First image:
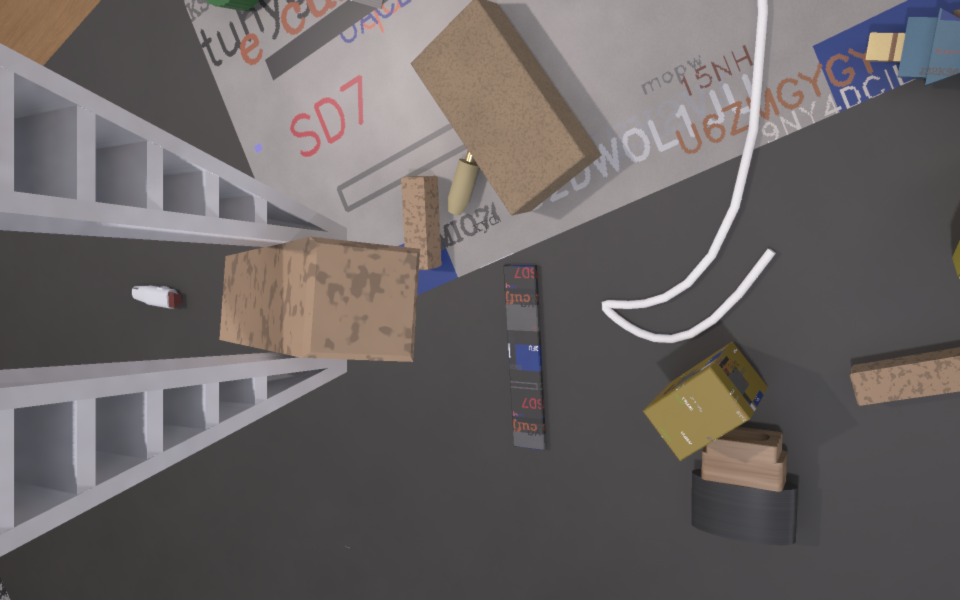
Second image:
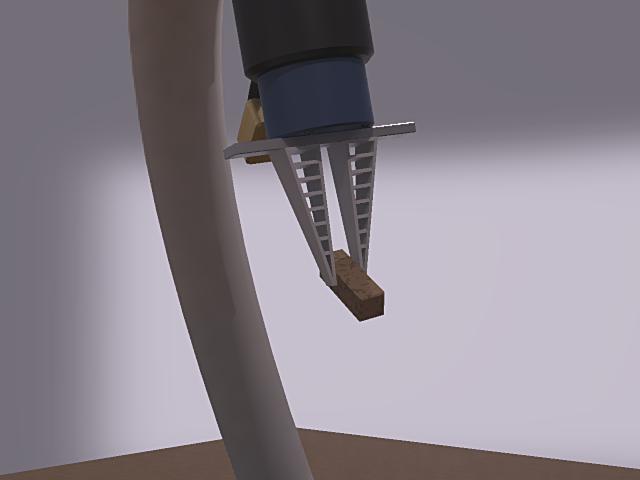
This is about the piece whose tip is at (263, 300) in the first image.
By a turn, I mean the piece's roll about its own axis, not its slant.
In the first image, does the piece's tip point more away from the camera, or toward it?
Away
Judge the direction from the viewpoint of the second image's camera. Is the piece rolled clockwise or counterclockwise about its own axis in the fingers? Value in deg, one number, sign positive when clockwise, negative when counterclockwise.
-4
